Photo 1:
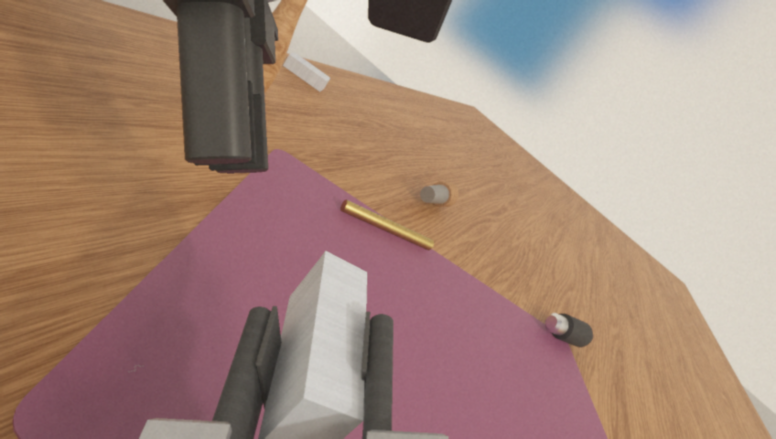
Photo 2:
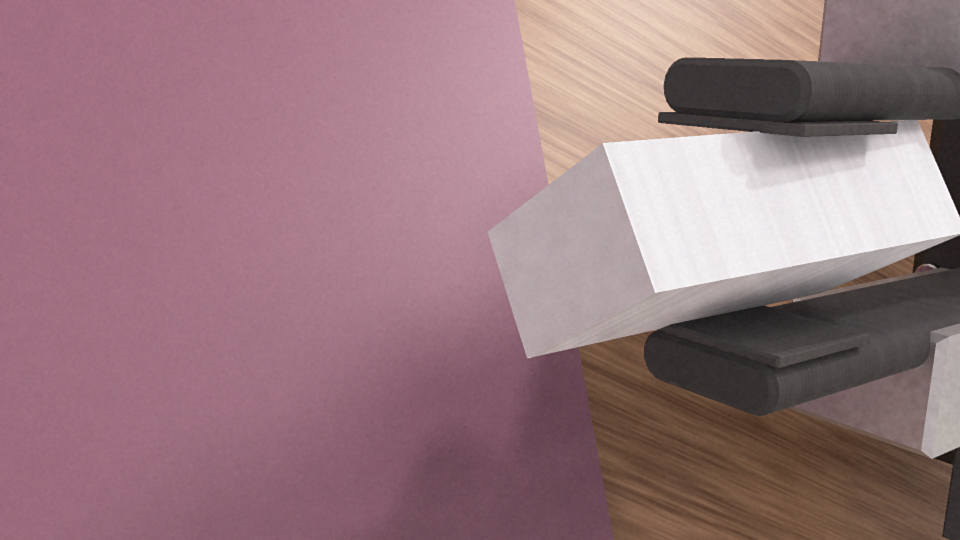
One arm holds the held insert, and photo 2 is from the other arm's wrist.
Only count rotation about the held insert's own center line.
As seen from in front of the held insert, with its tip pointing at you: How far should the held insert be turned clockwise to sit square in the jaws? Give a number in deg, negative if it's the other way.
+31
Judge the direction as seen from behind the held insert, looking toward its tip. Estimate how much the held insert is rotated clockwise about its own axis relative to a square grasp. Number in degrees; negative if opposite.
+31
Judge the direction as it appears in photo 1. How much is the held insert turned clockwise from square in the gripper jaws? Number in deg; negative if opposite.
+31
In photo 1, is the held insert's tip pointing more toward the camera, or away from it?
away
